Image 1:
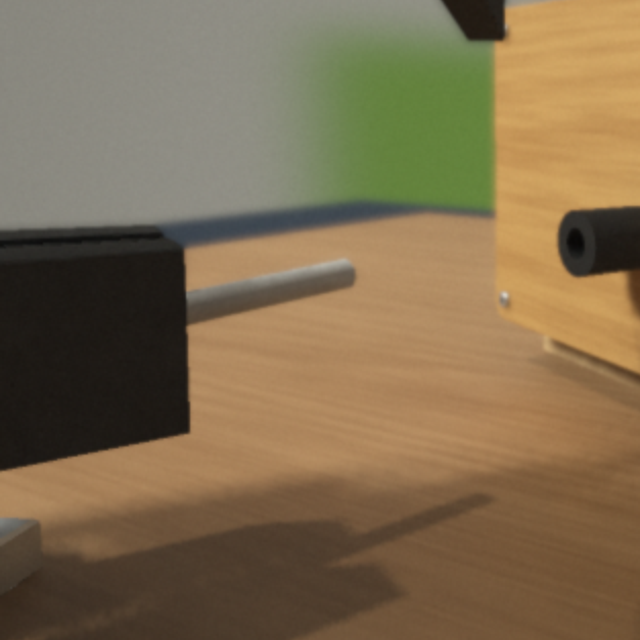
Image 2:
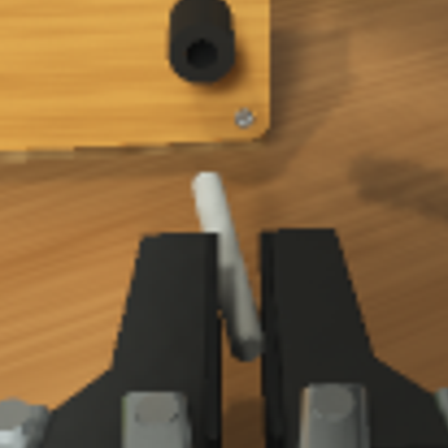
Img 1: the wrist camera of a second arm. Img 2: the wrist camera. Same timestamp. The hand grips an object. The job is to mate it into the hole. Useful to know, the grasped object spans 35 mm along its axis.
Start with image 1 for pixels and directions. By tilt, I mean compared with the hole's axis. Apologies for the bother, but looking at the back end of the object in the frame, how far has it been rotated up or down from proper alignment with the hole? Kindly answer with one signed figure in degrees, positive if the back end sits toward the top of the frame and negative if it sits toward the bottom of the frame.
-6°
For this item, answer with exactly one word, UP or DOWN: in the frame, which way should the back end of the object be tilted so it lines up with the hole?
UP
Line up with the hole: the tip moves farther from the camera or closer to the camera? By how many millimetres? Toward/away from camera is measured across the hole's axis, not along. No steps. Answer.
Closer, 0.2 mm
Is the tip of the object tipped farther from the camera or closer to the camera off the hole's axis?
Farther
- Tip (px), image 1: (350, 272)
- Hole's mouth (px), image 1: (575, 243)
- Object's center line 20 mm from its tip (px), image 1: (216, 302)
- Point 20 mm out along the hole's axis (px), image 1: (479, 253)
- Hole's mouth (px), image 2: (201, 54)
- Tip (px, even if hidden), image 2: (206, 182)
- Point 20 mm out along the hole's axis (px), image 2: (203, 105)
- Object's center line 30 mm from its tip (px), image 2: (241, 320)
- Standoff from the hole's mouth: 42.4 mm
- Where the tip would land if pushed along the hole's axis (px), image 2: (202, 58)
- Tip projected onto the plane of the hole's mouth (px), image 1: (575, 248)
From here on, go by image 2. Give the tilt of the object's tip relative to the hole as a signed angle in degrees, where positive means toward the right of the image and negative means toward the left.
-8°
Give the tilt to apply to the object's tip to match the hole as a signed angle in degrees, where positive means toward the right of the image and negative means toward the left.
+8°
